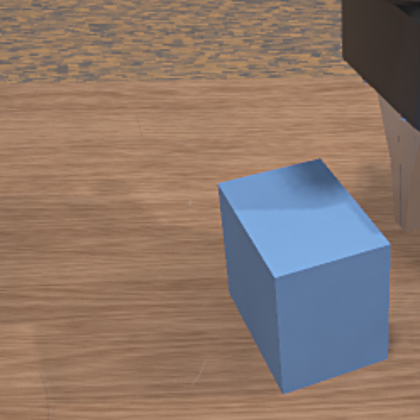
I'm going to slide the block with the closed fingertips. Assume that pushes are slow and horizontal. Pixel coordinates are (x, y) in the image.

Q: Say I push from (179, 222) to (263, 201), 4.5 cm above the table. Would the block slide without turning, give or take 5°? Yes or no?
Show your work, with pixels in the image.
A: In the image, it goes mostly right.
The center of mass is at (302, 271). Projected to the push's height, it's at (300, 236).
The push's line passes above the center of mass.
Pushing right, above the center of mass, turns it clockwise.
Answer: No
